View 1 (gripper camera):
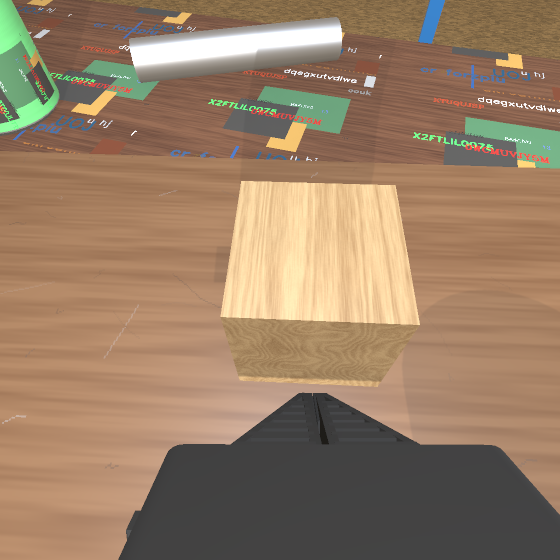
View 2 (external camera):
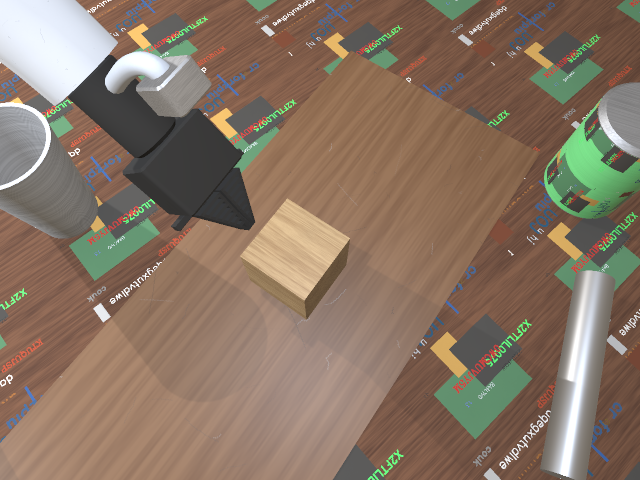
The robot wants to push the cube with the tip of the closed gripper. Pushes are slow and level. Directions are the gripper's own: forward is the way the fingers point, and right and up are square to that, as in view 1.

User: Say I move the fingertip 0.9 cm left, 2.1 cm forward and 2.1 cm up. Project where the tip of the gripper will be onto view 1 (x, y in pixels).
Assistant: [285, 334]

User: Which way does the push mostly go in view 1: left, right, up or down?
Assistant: up

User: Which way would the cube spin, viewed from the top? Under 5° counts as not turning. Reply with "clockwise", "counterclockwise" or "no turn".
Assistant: clockwise
